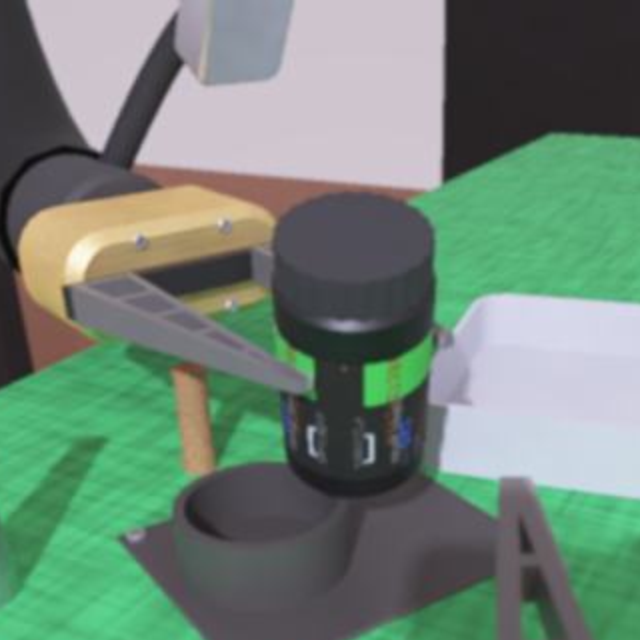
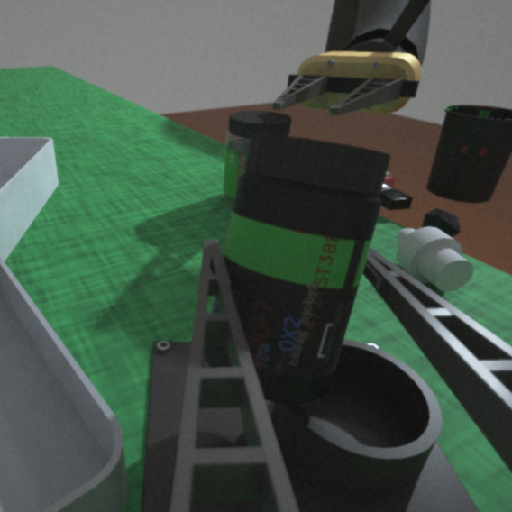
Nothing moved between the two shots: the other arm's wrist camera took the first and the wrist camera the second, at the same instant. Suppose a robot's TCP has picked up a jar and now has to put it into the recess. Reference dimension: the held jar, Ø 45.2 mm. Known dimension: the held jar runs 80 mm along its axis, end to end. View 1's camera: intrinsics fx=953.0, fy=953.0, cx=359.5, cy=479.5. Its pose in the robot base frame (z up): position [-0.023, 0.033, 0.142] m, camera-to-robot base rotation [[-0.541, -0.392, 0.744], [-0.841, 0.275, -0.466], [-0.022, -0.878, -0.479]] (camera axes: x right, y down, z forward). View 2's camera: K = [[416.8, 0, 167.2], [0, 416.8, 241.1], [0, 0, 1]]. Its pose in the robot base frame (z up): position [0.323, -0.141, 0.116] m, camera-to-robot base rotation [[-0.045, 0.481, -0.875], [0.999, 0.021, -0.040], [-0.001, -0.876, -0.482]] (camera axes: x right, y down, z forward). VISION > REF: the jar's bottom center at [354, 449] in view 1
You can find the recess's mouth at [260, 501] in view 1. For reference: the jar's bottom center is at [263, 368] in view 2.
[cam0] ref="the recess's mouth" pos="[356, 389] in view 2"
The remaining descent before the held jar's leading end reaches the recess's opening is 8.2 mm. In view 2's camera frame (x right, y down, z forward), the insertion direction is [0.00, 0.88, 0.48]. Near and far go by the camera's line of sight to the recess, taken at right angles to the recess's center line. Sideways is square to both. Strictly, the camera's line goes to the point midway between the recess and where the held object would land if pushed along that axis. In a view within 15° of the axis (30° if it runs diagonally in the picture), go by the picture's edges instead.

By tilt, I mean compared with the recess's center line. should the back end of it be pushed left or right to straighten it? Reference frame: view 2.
left
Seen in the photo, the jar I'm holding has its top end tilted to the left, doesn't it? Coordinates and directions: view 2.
No
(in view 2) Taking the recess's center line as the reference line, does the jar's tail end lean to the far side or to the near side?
Far side
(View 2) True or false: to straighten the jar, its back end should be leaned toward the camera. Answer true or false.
true
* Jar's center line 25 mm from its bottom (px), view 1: [354, 392]
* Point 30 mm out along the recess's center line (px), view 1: [253, 413]
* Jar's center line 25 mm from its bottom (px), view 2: [279, 304]
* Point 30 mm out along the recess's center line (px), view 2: [375, 325]
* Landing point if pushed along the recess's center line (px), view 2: [261, 384]
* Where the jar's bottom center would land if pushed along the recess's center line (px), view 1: [355, 472]
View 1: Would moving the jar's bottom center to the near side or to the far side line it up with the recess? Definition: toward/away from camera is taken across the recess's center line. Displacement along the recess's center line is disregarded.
Near side
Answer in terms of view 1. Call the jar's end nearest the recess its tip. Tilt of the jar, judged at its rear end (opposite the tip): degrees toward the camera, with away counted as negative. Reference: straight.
19°
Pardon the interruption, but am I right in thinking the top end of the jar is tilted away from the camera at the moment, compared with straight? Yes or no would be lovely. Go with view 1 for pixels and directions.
No
